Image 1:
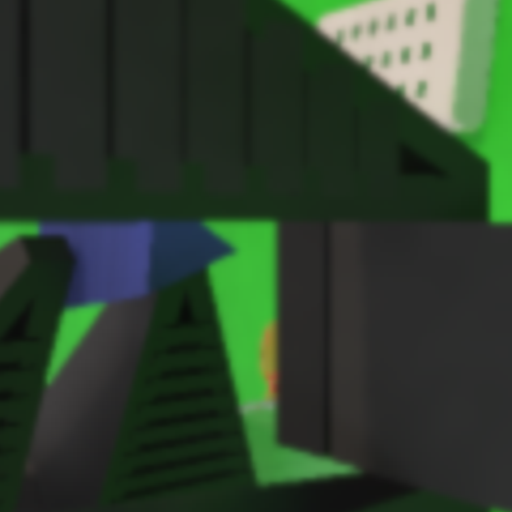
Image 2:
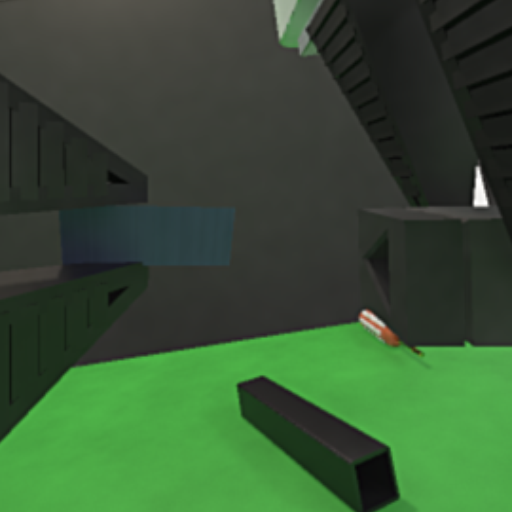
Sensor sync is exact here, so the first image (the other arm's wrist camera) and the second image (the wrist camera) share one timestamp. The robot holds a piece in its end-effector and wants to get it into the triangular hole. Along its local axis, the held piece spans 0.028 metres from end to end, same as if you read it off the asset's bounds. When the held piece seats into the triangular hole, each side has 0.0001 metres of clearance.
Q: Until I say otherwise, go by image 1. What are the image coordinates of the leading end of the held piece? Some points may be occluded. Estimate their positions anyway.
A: (181, 243)
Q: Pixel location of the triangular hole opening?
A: (359, 324)
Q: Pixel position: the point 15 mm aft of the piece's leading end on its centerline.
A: (113, 260)
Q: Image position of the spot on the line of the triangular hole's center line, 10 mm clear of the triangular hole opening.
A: (299, 317)
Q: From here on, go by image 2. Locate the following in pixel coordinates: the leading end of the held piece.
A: (229, 228)
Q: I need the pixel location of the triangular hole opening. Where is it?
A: (379, 267)
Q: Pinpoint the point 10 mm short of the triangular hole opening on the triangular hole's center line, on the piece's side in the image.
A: (314, 268)
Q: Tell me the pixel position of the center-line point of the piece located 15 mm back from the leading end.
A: (143, 226)
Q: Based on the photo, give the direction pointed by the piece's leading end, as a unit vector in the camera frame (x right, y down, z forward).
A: [1.00, 0.03, 0.09]
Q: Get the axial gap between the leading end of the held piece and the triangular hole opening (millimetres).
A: 23
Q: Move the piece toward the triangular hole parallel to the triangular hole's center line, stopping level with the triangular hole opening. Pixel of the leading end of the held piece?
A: (362, 225)
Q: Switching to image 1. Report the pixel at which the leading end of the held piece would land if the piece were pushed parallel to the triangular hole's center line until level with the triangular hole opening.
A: (303, 248)
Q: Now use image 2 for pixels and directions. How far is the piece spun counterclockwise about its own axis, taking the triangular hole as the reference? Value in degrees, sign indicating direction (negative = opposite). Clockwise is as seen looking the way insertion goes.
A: -22
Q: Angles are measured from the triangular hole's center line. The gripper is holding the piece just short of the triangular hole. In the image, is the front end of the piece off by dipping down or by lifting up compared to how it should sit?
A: down
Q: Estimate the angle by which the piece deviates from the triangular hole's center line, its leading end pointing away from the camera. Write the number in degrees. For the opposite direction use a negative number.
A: +9
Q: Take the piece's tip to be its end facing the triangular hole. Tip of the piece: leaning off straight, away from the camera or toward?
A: Away
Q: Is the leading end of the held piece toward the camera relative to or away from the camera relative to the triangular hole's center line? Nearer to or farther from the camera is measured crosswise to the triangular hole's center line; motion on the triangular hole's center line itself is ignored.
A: Away
